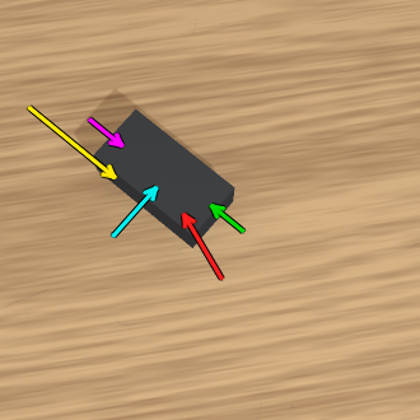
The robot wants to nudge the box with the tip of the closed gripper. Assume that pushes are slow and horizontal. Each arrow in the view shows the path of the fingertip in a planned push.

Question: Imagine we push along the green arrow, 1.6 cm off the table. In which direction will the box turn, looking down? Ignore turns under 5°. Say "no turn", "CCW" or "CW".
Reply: no turn
